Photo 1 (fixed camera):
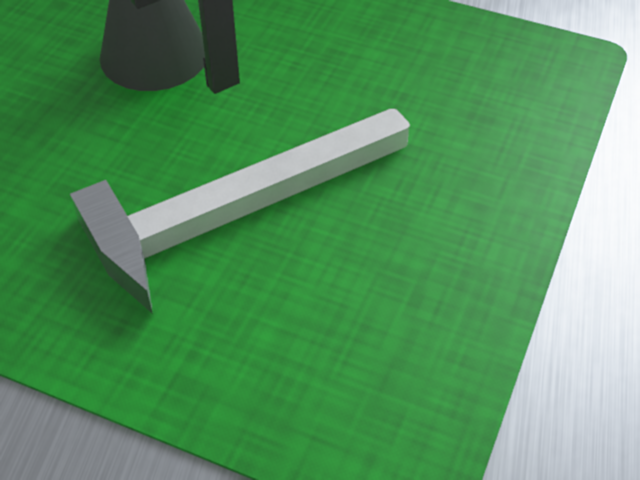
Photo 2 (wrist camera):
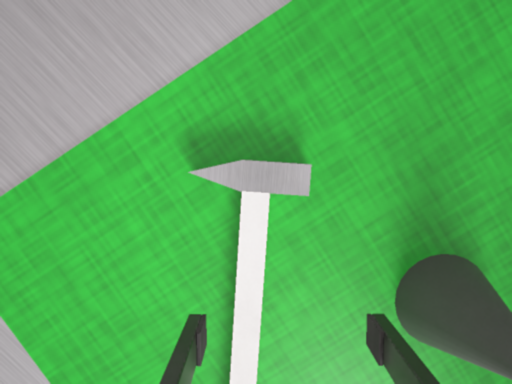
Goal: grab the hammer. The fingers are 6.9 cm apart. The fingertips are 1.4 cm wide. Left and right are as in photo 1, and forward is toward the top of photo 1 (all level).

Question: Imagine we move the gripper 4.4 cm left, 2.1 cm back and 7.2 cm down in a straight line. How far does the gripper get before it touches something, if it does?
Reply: All the way
